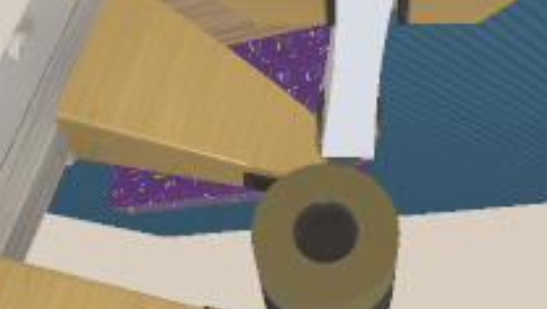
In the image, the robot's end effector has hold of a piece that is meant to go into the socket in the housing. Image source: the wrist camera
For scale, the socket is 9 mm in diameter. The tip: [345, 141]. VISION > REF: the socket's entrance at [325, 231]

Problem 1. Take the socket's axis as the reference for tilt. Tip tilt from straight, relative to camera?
4° away from the camera.

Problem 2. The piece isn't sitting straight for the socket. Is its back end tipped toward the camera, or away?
Toward

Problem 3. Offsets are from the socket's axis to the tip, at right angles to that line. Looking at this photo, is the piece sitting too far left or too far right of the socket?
It's sitting too far right.

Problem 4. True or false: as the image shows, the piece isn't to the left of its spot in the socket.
True

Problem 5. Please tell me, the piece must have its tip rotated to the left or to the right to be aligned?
To the right.

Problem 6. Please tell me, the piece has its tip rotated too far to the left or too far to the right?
Too far to the left.

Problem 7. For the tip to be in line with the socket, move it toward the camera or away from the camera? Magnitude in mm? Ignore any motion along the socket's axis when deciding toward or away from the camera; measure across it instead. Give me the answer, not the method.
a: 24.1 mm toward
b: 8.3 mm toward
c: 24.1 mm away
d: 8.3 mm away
b

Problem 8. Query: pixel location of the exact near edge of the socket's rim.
[326, 261]

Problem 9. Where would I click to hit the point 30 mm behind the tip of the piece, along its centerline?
[356, 37]

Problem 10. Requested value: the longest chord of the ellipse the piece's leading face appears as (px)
54 px

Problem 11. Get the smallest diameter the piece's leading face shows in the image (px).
50 px

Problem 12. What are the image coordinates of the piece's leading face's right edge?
[372, 141]

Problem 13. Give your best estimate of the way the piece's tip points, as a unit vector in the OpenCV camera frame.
[-0.05, 0.53, 0.85]

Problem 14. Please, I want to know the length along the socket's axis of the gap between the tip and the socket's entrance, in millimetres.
11.9 mm

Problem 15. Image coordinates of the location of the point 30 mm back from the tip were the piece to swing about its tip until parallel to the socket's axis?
[345, 23]

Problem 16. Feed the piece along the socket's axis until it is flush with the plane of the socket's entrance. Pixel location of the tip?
[345, 177]
